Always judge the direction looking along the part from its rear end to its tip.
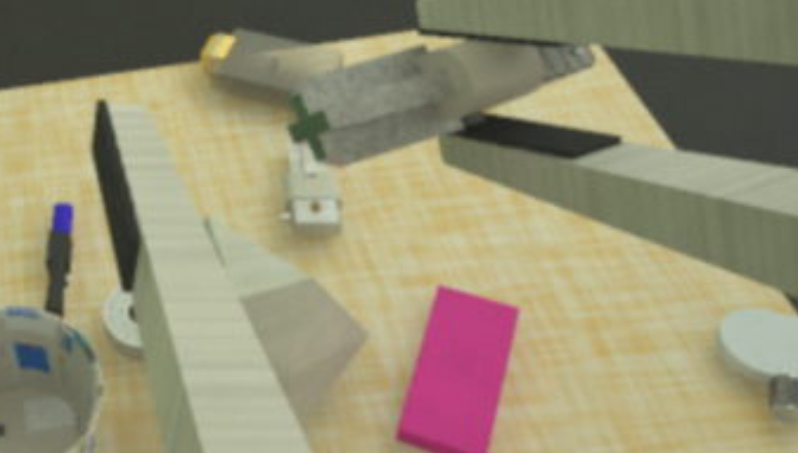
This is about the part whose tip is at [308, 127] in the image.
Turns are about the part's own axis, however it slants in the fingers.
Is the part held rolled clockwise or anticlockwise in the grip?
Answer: clockwise

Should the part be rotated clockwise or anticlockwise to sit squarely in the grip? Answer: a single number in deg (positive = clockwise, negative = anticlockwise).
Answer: -23
